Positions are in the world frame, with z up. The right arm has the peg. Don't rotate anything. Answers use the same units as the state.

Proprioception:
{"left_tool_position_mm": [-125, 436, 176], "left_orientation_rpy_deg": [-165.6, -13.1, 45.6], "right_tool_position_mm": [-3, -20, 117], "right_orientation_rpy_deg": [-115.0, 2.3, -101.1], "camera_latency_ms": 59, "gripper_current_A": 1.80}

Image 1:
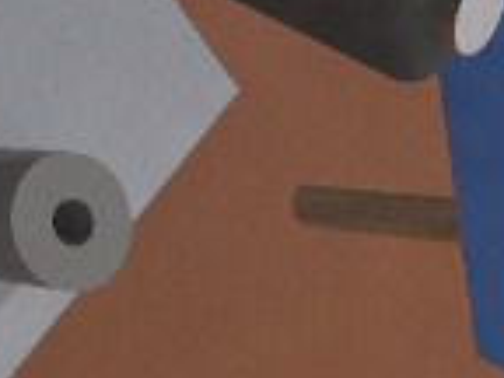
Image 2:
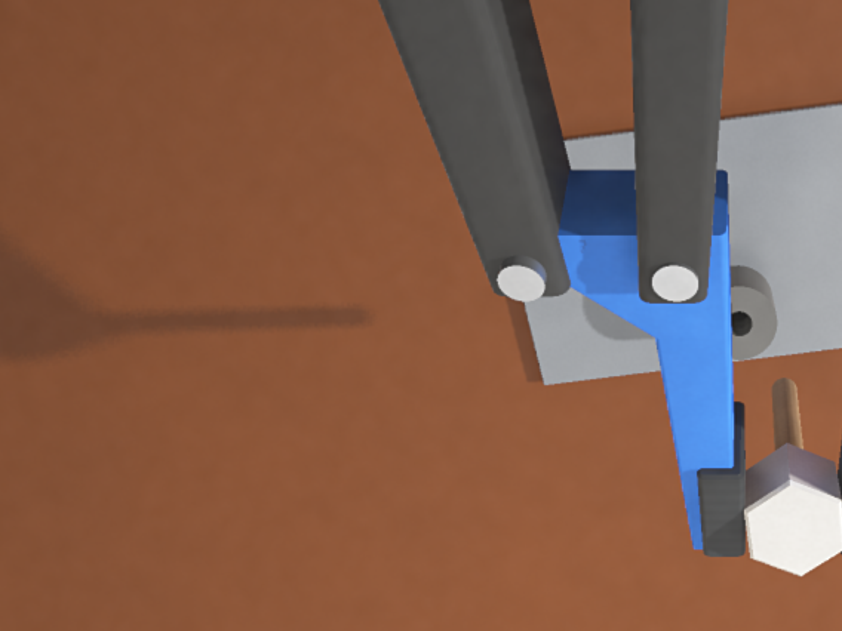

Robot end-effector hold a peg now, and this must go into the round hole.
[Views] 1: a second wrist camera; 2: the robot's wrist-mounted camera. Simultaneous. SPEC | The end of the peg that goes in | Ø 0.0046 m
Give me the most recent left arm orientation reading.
[-165.6, -13.1, 45.6]
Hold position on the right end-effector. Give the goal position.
[-3, -20, 117]
